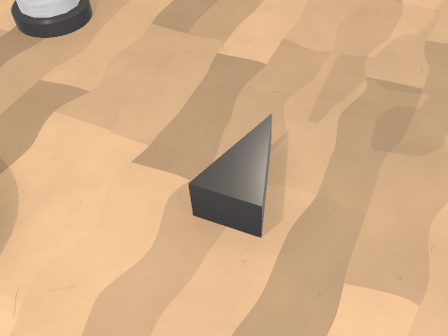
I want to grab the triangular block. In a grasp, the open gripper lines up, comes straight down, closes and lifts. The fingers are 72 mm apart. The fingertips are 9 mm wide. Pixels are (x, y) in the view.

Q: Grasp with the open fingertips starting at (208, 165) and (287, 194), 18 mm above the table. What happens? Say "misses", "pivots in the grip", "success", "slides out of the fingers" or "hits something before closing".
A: success
